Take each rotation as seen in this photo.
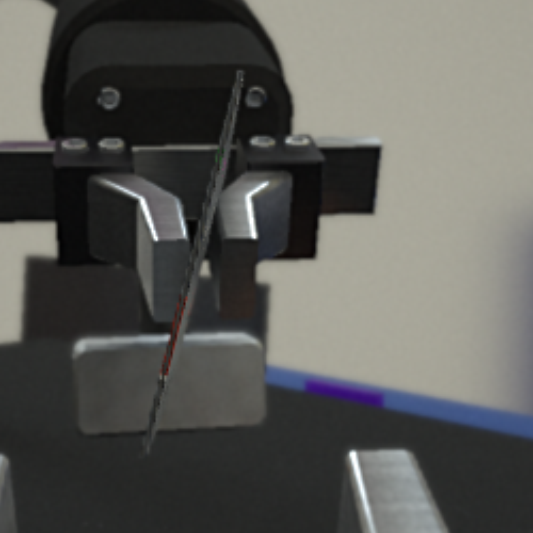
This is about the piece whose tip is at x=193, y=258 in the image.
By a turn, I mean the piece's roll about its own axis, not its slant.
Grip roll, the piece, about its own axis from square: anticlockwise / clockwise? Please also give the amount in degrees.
16° clockwise
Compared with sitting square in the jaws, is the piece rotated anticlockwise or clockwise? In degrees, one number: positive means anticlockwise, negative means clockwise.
-16
